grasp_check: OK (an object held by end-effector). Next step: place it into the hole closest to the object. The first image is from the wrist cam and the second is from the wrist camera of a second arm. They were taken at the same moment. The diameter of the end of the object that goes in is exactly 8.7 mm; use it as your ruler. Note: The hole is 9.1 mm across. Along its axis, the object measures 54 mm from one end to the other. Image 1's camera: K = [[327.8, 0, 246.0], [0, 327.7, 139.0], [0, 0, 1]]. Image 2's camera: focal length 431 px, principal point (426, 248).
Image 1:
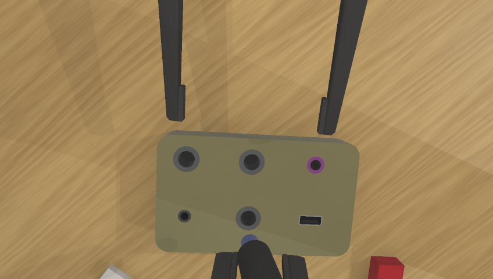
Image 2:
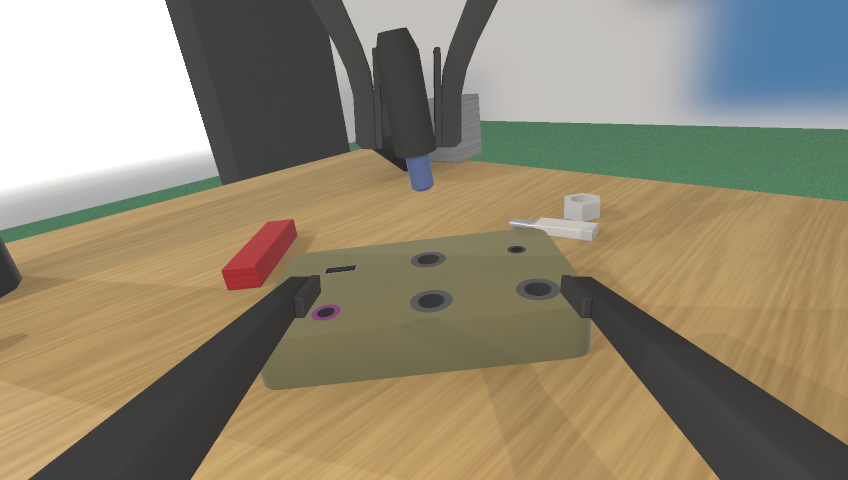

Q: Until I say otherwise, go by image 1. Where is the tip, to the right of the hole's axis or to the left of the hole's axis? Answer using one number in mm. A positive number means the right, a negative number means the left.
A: -1
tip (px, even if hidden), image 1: (249, 241)
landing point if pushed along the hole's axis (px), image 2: (431, 259)
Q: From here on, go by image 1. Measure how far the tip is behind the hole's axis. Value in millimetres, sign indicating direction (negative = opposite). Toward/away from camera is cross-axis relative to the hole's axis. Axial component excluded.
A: -1
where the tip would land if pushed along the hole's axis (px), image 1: (245, 217)
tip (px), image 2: (423, 188)
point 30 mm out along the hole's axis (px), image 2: (419, 188)
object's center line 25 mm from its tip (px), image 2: (410, 121)
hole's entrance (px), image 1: (248, 218)
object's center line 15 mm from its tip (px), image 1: (254, 257)
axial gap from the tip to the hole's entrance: 30 mm
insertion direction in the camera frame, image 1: [-0.06, -0.15, 0.99]
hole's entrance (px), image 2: (428, 259)
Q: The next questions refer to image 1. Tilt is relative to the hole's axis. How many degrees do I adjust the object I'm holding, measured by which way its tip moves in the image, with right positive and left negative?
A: 4.4°
